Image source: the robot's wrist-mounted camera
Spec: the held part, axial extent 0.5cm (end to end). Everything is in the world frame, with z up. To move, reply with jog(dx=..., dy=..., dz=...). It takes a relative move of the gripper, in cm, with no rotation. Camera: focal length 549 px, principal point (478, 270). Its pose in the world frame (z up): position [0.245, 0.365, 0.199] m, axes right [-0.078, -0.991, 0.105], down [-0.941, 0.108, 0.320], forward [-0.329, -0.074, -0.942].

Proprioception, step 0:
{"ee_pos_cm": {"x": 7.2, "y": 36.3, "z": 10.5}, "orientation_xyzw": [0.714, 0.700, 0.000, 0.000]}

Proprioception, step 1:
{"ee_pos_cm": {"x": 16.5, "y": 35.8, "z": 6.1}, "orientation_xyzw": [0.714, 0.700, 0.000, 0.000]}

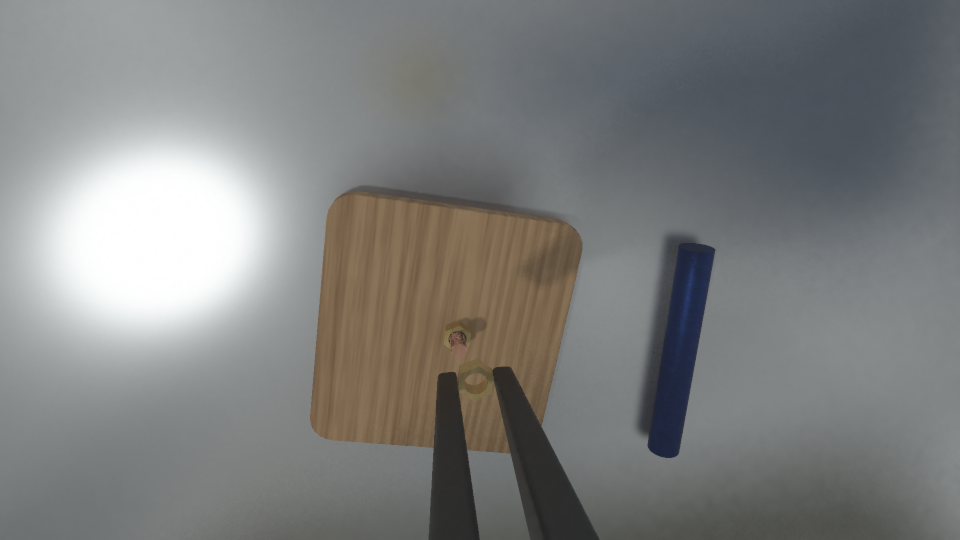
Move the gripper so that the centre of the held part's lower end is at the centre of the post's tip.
jog(dx=-1.1, dy=0.3, dz=-3.6)

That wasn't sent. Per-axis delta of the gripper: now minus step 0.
{"x": 9.3, "y": -0.5, "z": -4.4}

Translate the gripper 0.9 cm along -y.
jog(dx=0.0, dy=-0.9, dz=0.0)
